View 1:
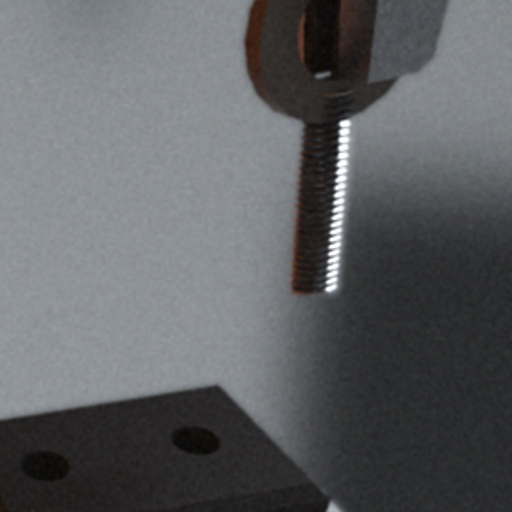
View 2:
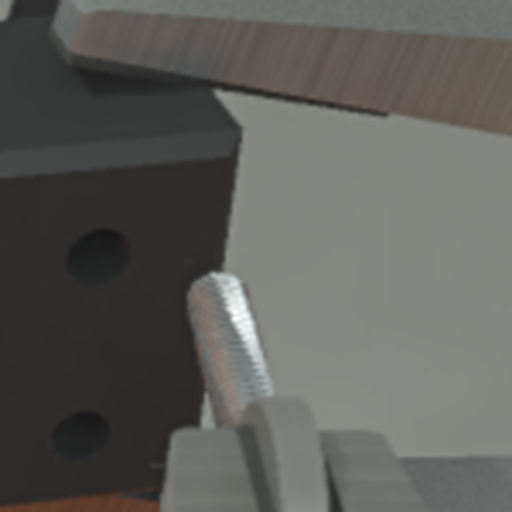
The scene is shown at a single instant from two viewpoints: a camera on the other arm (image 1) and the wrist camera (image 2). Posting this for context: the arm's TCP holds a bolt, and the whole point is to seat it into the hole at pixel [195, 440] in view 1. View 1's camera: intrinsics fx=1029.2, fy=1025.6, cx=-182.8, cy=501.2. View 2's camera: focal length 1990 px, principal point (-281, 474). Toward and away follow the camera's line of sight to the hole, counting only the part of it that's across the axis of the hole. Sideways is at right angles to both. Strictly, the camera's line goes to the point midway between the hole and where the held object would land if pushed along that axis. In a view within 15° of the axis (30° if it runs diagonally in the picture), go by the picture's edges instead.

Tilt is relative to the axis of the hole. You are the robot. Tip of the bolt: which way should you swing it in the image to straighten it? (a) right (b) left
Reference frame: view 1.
b
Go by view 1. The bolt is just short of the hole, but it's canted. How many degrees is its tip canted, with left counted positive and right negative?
-10°
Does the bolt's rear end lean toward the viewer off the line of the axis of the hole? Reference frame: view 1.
no
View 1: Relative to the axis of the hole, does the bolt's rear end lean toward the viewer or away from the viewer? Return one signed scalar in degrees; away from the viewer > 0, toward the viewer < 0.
+6
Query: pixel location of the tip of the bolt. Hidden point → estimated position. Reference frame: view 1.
(312, 289)
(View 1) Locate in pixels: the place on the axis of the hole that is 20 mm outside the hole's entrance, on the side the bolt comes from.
(230, 298)
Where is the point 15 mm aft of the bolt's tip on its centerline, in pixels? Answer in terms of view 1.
(324, 152)
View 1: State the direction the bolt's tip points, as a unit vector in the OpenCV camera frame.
[0.16, 0.86, 0.49]
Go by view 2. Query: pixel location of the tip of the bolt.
(217, 296)
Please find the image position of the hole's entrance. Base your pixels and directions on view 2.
(98, 258)
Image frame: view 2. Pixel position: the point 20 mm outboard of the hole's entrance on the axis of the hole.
(169, 376)
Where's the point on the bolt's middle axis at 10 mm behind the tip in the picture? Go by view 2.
(236, 372)
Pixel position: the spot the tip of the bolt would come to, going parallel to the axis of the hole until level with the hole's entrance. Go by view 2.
(134, 174)
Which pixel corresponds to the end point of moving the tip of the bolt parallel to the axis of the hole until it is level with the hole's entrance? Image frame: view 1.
(266, 441)
